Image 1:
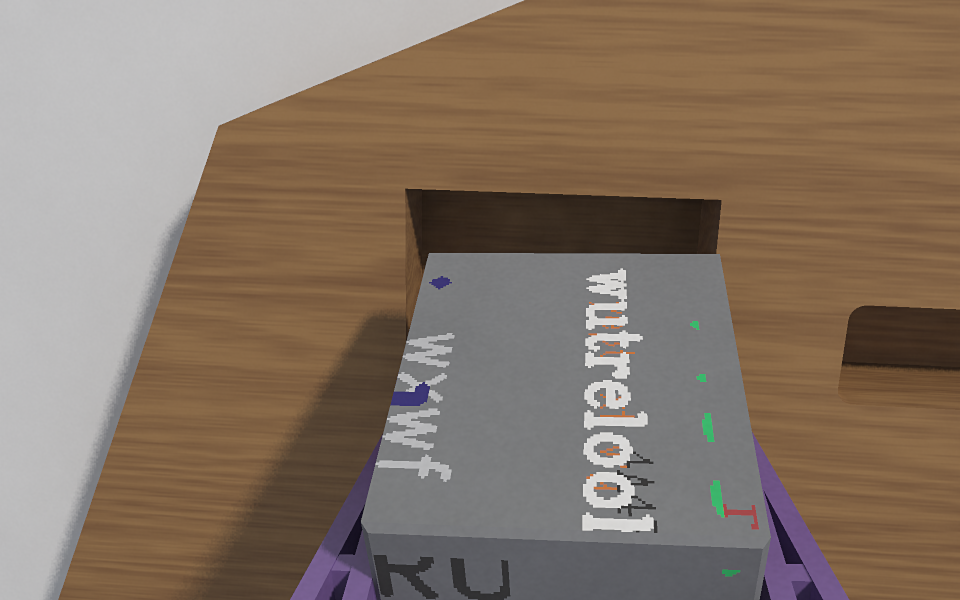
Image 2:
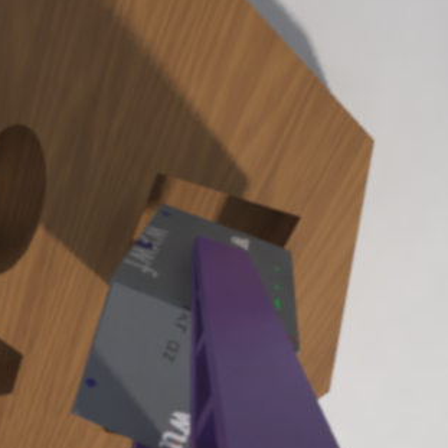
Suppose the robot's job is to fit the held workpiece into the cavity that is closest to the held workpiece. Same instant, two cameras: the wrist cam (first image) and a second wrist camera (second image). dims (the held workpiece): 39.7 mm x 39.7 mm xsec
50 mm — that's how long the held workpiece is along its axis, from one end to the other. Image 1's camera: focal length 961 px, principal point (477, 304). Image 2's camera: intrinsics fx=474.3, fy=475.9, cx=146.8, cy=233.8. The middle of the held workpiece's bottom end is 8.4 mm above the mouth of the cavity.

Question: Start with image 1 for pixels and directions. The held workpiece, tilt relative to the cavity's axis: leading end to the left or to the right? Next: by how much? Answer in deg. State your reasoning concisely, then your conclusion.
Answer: Leading end at (572, 360)
30 mm back along its center line: (567, 514)
If it were straight, that would be at (574, 453)
The difference has a component of 7.6 px to the left
At about 8.16 px/mm, that's 7.6 / 8.16 = 0.9 mm
Its back end leans asin(0.9 / 30) = 2° that way, so its leading end points to the right
So: 2 degrees right
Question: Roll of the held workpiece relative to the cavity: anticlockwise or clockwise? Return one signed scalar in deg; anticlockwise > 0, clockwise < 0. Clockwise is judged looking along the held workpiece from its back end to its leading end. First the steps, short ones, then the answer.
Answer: Across its leading end, its midline runs from (446, 358) to (702, 363)
Matched to the cavity, that would run from (446, 353) to (701, 368)
So it's rolled about 3° anticlockwise
So: 3
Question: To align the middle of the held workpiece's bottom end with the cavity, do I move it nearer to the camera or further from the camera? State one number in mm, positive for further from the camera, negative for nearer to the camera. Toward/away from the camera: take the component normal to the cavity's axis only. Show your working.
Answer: Image 1: leading end at (572, 360), cavity at (554, 341)
Image 2: leading end at (203, 281), cavity at (202, 259)
Let g be the gap along the axis, d the offset away from image 1's camera, and s the offset to the right in image 1
s ≈ 2.7 mm
In image 1 it looks 2.8 mm out along the axis: 0.36 g + 0.93 d - 0.02 s = 2.8
In image 2 it looks 6.6 mm out along the axis: 0.55 g - 0.45 d + 0.7 s = 6.6
Solving: g = 8.4 mm, d = -0.2 mm
So: 0.2
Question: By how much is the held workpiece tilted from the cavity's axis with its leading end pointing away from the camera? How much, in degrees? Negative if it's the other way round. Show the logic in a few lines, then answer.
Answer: If it were straight, the held workpiece would be seen about 22° from end-on
It's seen about 40° from end-on
Its back end leans 40 - 22 = 18° further from the camera, so its leading end points nearer to the camera
So: -18
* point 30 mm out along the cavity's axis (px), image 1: (552, 424)
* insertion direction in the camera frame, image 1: [0.08, -0.32, 0.94]
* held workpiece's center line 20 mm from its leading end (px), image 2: (193, 315)
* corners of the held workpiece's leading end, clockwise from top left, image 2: (164, 205), (287, 251), (239, 351), (130, 307)
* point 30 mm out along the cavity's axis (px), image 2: (219, 319)
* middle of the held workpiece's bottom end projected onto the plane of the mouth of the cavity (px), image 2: (199, 266)
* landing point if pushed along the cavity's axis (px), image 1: (571, 341)
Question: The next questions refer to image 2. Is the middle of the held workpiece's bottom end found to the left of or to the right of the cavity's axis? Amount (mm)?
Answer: 1.4 mm left
